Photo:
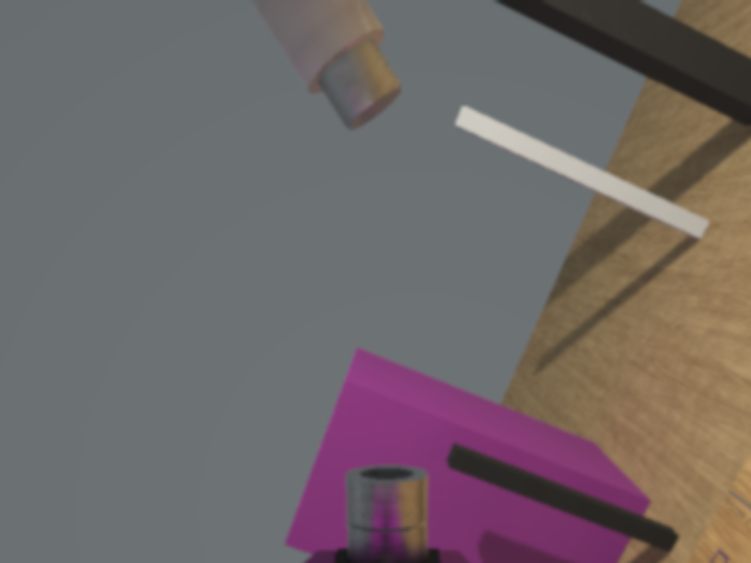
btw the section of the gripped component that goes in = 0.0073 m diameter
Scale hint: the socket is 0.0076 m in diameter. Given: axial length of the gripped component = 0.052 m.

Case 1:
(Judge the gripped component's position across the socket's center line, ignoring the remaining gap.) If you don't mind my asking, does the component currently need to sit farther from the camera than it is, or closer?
farther

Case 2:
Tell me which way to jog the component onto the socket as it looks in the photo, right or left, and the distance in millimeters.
Right, 0.8 millimeters

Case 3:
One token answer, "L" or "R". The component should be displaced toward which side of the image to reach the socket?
R

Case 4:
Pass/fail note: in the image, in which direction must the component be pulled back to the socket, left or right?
Right

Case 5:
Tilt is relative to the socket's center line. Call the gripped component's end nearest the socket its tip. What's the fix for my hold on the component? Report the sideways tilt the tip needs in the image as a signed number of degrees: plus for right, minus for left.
-34°

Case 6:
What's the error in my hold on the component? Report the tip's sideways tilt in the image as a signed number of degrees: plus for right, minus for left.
34°
